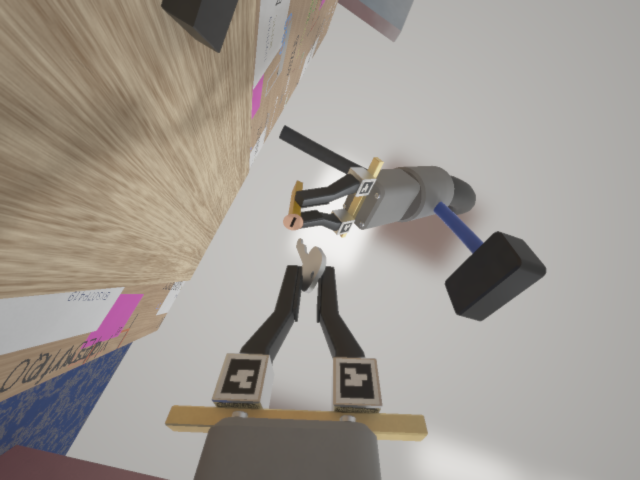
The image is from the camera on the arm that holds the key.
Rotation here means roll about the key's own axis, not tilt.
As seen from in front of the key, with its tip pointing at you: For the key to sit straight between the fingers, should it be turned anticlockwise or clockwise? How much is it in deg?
clockwise, 28°
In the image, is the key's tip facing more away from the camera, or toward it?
away
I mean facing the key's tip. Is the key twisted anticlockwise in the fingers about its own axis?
yes
